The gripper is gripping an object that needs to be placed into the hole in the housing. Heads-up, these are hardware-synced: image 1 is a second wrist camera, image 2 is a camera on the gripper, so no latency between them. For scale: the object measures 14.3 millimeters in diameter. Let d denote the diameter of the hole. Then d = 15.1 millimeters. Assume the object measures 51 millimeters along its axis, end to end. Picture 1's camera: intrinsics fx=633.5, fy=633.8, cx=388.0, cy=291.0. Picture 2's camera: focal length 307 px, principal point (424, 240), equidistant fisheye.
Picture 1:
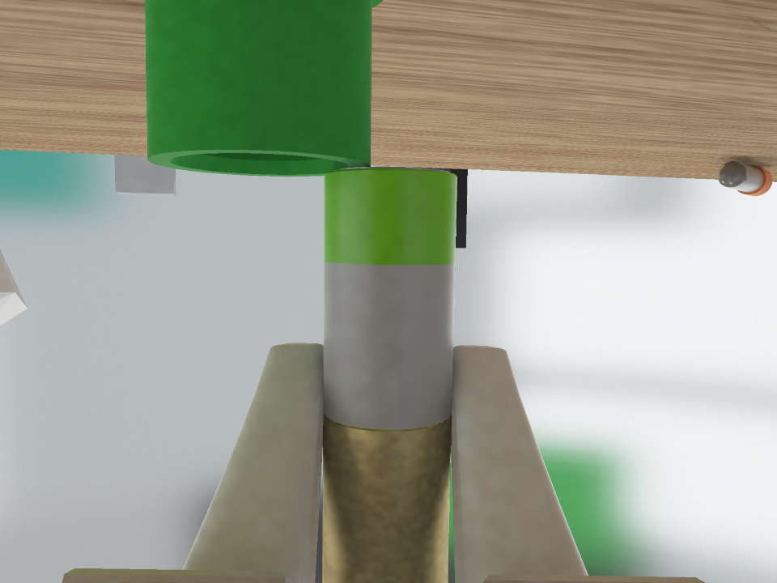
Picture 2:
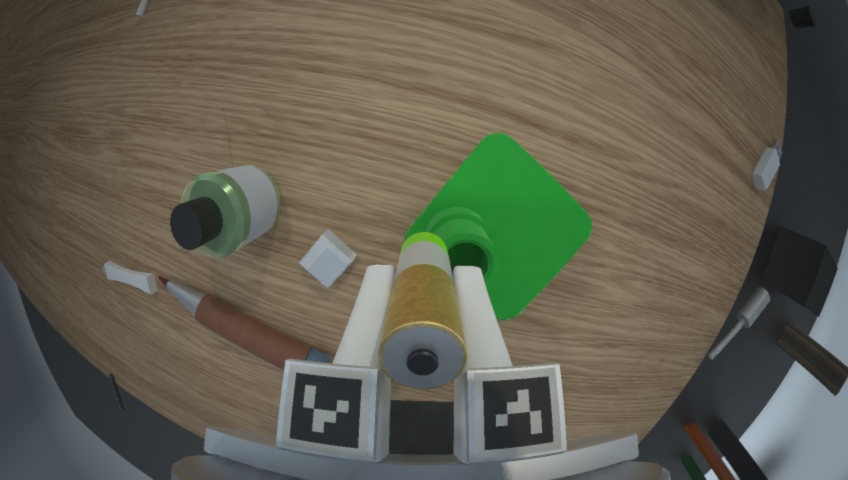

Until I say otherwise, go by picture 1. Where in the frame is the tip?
(390, 173)
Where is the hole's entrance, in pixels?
(262, 165)
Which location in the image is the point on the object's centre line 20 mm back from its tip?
(388, 355)
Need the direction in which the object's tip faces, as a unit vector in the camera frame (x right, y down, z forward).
[0.01, -1.00, -0.09]
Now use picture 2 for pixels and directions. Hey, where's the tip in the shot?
(424, 254)
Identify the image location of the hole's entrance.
(465, 266)
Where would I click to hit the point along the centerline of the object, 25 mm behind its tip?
(423, 290)
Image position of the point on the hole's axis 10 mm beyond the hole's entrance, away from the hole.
(469, 280)
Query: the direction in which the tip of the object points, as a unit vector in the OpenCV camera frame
[0.01, -0.29, 0.96]
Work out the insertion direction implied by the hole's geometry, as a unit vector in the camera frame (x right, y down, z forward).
[0.01, -0.30, 0.95]
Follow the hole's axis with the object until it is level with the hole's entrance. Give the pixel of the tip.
(424, 254)
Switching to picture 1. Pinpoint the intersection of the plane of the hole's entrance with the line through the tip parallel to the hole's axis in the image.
(390, 171)
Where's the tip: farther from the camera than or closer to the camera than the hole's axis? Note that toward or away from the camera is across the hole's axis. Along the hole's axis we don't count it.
Farther
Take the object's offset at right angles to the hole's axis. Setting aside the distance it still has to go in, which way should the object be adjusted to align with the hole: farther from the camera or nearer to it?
Nearer
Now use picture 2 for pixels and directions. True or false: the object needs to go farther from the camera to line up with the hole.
True
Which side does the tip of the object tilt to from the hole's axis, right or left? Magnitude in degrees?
0 degrees
